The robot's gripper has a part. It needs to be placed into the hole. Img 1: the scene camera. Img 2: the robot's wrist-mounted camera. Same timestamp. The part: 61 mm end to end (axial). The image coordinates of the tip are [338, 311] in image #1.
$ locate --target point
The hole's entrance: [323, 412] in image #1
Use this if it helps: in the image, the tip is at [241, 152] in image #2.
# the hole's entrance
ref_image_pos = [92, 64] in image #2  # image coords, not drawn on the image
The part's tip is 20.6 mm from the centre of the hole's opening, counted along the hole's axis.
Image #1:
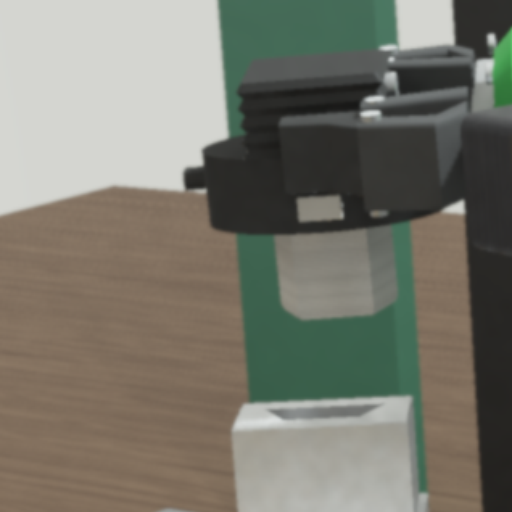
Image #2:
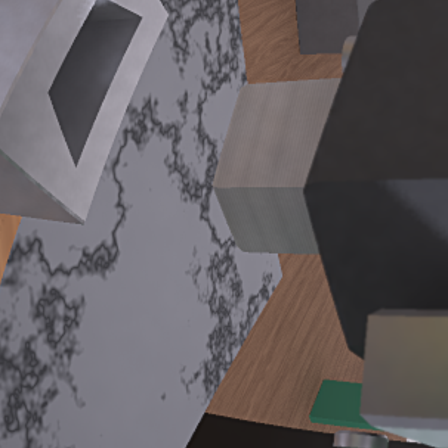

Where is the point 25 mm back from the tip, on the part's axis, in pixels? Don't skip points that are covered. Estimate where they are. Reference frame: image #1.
[328, 211]
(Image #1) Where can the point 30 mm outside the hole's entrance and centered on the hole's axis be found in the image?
[314, 290]
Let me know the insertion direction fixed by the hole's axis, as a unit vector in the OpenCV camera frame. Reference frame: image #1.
[0.07, 0.97, 0.24]
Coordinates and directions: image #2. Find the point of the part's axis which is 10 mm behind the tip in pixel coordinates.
[297, 150]
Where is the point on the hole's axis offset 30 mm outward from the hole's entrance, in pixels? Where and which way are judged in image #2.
[261, 59]
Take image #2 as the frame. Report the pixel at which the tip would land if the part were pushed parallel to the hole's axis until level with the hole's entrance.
[138, 148]
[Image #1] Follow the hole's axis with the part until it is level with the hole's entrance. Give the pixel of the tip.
[344, 392]
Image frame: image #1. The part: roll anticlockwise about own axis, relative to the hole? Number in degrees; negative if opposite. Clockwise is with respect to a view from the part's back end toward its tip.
0
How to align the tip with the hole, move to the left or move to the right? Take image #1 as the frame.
Left
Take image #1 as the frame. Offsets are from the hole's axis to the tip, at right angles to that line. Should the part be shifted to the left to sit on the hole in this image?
Yes
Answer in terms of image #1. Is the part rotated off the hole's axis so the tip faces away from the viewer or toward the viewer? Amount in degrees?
4° away
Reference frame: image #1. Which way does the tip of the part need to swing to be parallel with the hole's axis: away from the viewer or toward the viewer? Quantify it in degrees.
4° toward
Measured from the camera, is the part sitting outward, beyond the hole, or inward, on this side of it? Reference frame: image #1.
Outward
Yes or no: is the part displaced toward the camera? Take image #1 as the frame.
No
